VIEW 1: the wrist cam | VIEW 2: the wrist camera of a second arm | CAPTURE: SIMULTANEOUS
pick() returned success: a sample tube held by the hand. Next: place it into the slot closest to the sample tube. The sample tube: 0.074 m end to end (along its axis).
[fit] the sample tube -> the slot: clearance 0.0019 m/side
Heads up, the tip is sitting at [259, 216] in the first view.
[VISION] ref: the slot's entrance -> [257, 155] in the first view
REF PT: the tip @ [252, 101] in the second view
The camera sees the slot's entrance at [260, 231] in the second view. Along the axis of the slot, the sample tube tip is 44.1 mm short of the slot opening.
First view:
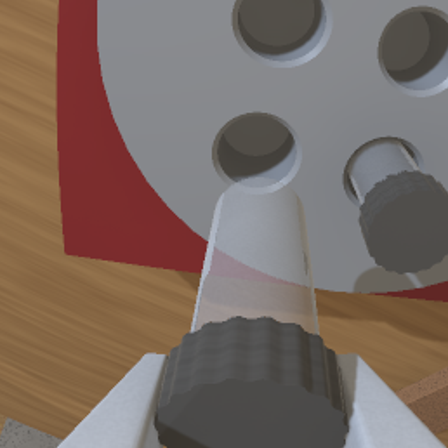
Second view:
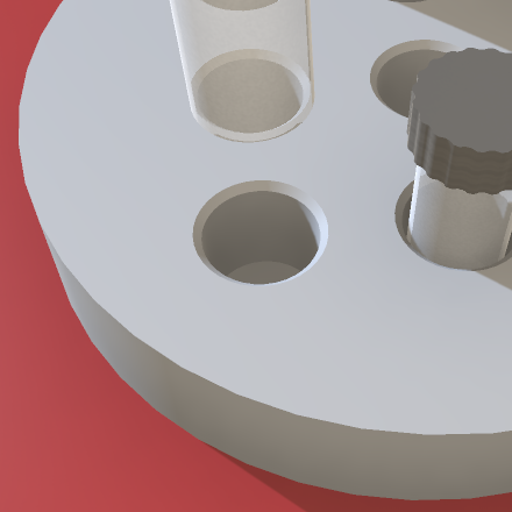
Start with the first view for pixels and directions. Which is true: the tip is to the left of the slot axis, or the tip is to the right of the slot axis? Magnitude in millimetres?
right, 0.2 mm
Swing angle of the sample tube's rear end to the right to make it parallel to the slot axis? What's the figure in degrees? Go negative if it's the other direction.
+2.1
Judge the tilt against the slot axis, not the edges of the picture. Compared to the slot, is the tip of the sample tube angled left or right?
Right.
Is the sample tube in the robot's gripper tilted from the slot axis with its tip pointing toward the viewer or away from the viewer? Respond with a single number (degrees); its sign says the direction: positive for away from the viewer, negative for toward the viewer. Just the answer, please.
+1.6
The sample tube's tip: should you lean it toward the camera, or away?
toward
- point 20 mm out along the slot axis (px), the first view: [257, 179]
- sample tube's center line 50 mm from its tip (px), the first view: [254, 339]
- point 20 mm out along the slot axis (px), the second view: [257, 177]
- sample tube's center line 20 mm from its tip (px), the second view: [243, 24]
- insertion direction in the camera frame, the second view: [-0.02, 0.56, 0.83]
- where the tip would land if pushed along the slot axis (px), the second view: [261, 231]
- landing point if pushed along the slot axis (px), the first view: [257, 155]
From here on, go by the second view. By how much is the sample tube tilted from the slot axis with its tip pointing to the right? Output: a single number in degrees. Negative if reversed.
+2.3
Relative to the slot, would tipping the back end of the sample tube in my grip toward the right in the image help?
Yes
